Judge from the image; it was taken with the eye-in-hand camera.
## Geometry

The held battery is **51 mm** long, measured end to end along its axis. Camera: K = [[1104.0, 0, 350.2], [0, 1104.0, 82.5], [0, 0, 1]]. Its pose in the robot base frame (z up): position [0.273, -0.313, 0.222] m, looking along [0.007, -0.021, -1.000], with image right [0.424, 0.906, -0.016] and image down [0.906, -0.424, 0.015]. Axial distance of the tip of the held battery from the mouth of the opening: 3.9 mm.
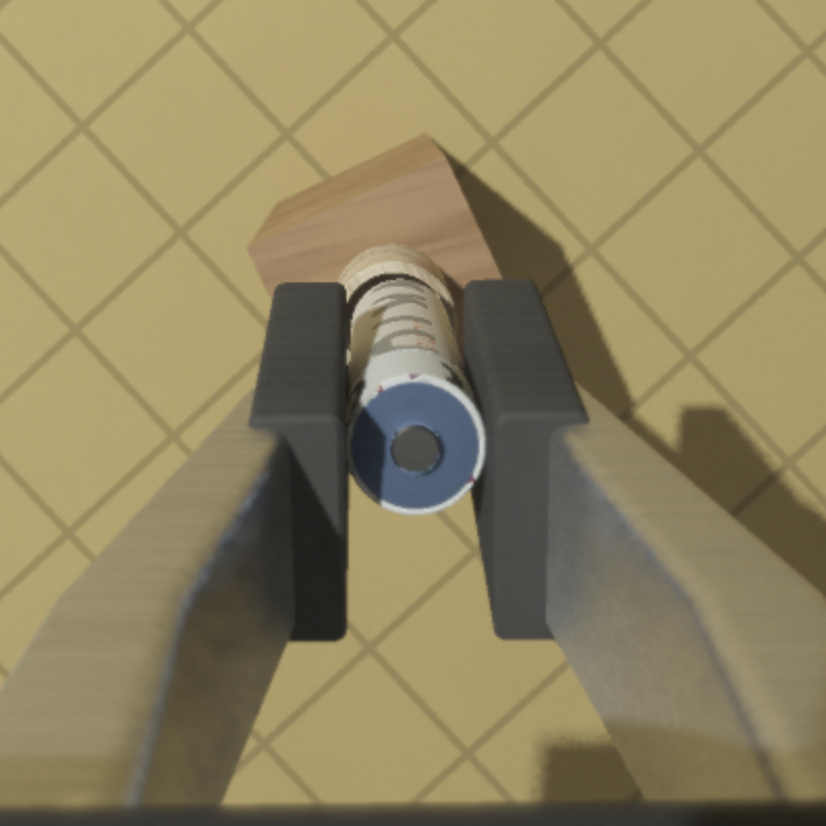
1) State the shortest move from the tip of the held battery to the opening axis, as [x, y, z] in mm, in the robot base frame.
[0.1, -0.9, 0.0]

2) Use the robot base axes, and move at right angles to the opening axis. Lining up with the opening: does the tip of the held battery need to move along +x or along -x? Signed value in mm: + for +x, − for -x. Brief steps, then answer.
Move right ≈ -0.8 mm, along [0.42, 0.91, 0.00]
Move toward the bottom of the picture ≈ 0.5 mm, along [0.91, -0.42, 0.00]
x: -0.8 × 0.42 + 0.5 × 0.91 = 0.1 mm
Answer: 0.1

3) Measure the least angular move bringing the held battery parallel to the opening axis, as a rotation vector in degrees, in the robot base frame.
[0, 0, 0]

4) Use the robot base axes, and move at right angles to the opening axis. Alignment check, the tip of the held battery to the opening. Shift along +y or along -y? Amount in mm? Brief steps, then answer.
Move right ≈ -0.8 mm, along [0.42, 0.91, 0.00]
Move toward the bottom of the picture ≈ 0.5 mm, along [0.91, -0.42, 0.00]
y: -0.8 × 0.91 + 0.5 × -0.42 = -0.9 mm
Answer: -y, 0.9 mm

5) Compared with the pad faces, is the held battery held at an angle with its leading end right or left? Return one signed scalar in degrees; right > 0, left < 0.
0

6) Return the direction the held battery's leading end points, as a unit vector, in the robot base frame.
[0.00, 0.00, -1.00]

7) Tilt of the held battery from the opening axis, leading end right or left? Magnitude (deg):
0°

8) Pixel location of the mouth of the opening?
(394, 324)

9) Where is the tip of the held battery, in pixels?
(400, 327)

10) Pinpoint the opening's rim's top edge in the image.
(394, 272)

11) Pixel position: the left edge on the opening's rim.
(341, 324)

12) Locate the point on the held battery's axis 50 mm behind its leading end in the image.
(415, 445)

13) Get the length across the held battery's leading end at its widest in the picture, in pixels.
98 px

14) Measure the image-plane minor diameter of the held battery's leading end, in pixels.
97 px

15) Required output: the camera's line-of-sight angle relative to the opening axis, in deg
13°

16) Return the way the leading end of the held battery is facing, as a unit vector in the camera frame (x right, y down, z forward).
[0.02, -0.02, 1.00]

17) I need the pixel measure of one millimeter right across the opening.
6.7

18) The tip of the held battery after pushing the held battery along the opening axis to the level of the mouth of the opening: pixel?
(399, 321)
